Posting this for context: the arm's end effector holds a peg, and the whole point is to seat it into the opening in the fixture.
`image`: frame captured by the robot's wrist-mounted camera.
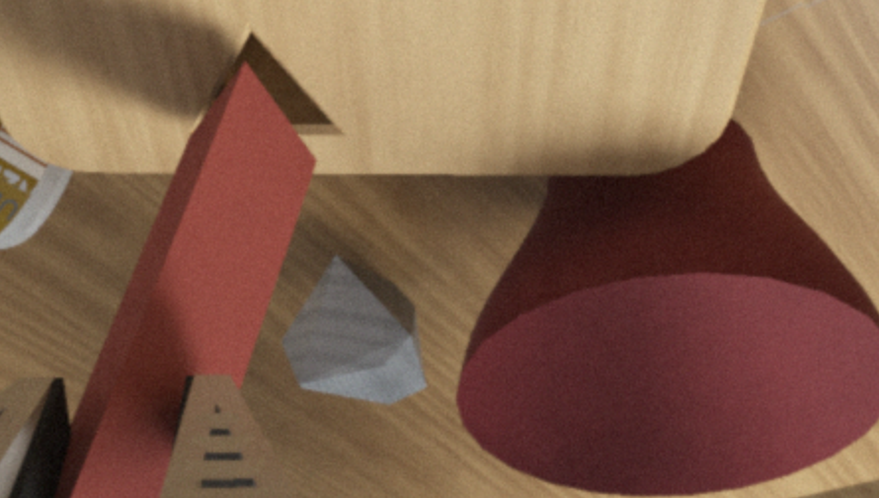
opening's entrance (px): (260, 100)
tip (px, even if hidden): (252, 115)
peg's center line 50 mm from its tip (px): (124, 448)
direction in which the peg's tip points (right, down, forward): [0.26, -0.85, 0.46]
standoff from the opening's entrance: 3 mm
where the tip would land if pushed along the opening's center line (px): (254, 101)
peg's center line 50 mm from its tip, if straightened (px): (196, 454)
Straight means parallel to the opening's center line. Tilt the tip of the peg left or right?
Left
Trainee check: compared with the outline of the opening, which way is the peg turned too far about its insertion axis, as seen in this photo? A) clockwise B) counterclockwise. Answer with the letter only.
A
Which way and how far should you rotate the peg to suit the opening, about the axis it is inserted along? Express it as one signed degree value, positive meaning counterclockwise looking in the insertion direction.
+5°
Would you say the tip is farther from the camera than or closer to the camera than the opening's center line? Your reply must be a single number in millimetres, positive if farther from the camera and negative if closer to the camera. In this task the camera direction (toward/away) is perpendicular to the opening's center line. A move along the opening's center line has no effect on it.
0
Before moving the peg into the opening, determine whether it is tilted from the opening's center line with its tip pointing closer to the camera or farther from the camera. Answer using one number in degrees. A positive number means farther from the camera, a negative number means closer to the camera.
-3
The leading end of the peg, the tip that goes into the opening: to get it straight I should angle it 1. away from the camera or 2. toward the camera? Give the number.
1
